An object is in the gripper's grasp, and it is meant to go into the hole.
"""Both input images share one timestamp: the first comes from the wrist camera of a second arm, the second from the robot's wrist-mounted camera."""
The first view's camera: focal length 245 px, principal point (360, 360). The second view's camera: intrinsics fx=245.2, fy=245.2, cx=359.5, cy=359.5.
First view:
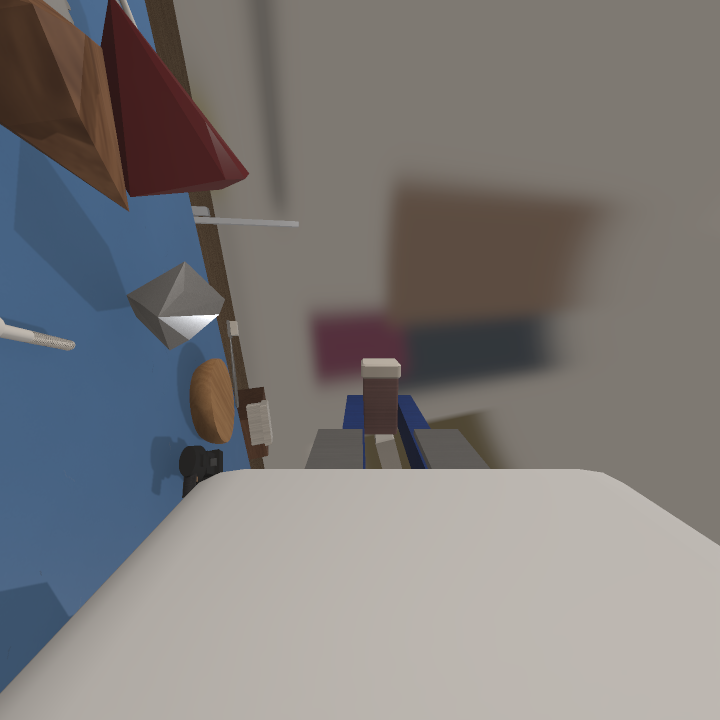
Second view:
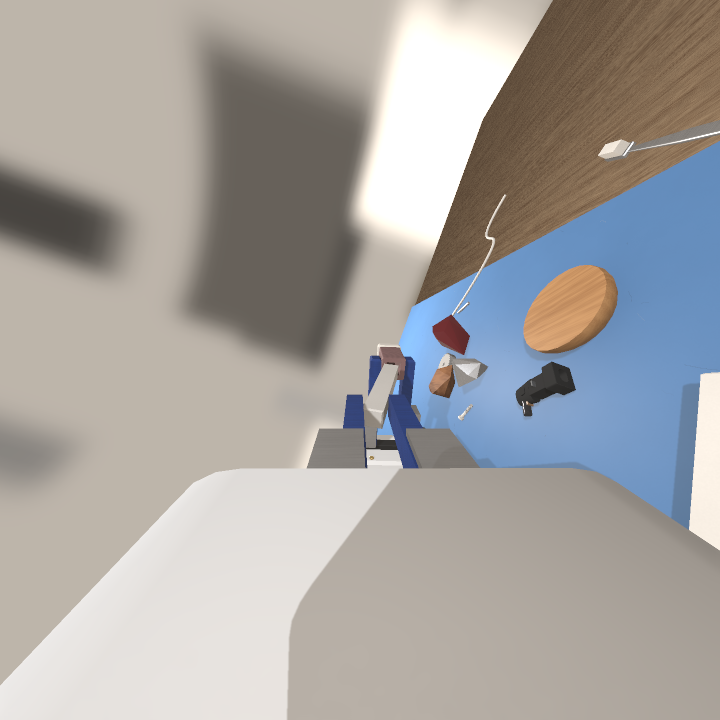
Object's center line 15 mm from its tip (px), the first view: (388, 454)
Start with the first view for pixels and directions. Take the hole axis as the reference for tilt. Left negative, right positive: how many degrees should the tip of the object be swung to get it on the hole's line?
15°
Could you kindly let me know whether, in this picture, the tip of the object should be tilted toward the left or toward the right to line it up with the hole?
The tip should be tilted toward the right.
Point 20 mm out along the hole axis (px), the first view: (378, 453)
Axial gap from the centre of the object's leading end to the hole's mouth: 7.0 mm
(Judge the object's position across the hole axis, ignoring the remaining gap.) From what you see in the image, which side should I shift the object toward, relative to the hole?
The left
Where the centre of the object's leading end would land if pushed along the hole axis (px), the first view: (383, 426)
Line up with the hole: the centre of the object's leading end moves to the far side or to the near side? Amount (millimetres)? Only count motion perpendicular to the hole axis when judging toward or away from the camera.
Near side, 1.3 mm
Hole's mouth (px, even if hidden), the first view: (379, 427)
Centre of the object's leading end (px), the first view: (383, 435)
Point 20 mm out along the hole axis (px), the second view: (396, 377)
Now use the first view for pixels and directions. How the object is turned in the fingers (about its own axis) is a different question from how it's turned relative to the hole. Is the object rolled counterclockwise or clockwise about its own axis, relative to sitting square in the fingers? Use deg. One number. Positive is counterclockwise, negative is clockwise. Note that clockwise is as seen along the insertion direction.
-2
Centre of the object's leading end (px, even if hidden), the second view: (390, 370)
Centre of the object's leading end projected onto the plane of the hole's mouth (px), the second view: (390, 368)
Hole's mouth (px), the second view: (393, 369)
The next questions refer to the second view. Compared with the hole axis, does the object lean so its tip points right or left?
Right
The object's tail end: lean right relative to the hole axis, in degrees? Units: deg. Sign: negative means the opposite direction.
-14
